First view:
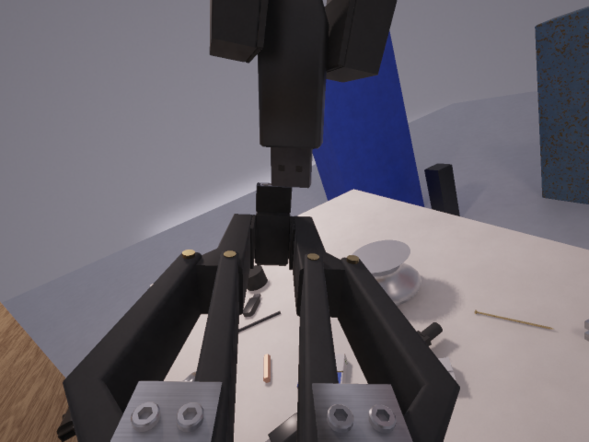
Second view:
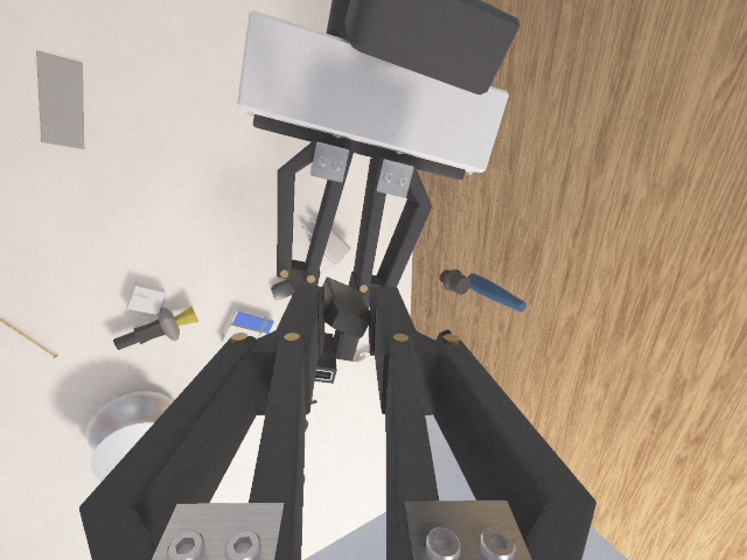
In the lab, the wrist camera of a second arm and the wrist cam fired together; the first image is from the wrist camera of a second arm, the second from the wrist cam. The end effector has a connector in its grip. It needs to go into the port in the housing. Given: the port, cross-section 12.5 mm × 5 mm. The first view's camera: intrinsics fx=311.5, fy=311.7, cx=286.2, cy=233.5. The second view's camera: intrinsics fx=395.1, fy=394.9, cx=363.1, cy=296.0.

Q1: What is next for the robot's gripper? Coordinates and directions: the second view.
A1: Swing the connector's tail end 4° left and 4° farther from the camera, pivoting on its tip. Twist it 13° counterclockwise, as seen from its tail end. Shift the connector 12.2 mm left and 60.8 mm farther from the camera. Then push it straight in.
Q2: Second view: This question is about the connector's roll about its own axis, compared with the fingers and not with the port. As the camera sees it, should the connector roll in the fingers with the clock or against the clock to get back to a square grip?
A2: against the clock
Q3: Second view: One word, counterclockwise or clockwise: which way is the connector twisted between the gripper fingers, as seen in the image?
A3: clockwise
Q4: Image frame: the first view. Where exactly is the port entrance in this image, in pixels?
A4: (274, 184)
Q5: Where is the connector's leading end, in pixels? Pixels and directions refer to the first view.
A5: (291, 185)
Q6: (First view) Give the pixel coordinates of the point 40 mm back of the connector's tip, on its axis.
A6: (293, 34)
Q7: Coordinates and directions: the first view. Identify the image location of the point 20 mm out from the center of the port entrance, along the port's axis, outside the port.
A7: (275, 144)
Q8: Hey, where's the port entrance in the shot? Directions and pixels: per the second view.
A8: (320, 374)
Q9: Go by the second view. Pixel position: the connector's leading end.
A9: (335, 284)
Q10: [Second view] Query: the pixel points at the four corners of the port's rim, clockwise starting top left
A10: (310, 369), (331, 372), (330, 379), (309, 376)
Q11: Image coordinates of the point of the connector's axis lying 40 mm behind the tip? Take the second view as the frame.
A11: (347, 316)
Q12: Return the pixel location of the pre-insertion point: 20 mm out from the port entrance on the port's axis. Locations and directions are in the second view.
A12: (321, 396)
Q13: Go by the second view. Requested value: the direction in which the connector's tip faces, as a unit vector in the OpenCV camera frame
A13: [-0.18, -0.34, 0.92]
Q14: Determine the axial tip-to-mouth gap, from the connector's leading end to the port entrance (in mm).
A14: 11.2 mm
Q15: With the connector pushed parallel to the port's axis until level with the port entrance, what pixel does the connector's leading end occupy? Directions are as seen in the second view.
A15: (334, 276)
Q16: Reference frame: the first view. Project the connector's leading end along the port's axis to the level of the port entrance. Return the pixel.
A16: (289, 219)
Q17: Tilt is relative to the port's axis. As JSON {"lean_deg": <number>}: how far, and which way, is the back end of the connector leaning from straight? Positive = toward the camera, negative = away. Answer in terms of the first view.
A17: {"lean_deg": 5}
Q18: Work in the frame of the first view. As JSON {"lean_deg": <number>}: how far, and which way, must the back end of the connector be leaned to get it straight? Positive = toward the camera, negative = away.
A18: {"lean_deg": -5}
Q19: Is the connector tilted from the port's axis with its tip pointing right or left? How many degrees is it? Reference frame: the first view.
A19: right, 2°
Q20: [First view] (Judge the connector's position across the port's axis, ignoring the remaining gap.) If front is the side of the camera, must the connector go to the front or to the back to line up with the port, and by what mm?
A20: To the back, 61.6 mm.
